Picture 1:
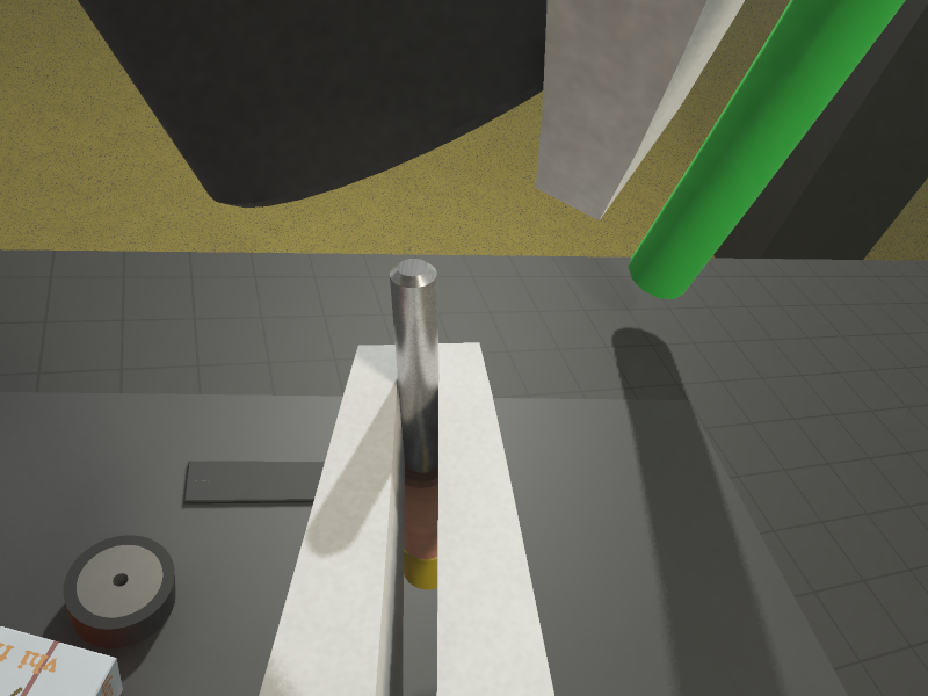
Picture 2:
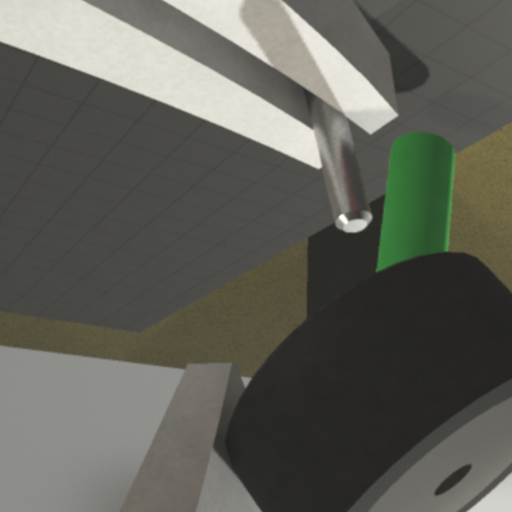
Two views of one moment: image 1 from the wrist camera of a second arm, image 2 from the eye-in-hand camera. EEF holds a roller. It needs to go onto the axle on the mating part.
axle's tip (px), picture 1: [412, 267]
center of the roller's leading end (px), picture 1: [422, 84]
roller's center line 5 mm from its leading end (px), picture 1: [397, 27]
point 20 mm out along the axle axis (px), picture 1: [403, 87]
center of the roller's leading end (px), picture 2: [363, 369]
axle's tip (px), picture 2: [355, 226]
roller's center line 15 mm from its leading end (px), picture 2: [434, 456]
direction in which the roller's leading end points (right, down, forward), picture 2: [-0.60, -0.71, 0.36]
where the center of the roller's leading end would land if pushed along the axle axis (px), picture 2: [330, 225]
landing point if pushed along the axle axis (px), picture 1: [429, 284]
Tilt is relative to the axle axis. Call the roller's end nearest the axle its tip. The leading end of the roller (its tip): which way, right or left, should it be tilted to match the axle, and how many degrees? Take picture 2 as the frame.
Right, 24°
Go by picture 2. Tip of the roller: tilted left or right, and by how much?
Left by 24°
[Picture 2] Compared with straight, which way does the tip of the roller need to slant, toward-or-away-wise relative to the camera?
Toward the camera
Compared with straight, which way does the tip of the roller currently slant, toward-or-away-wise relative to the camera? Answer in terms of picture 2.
Away from the camera
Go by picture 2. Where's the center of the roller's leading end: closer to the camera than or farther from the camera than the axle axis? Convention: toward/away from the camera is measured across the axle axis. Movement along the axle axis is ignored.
closer
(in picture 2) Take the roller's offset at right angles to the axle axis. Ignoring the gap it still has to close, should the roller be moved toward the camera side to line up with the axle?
No
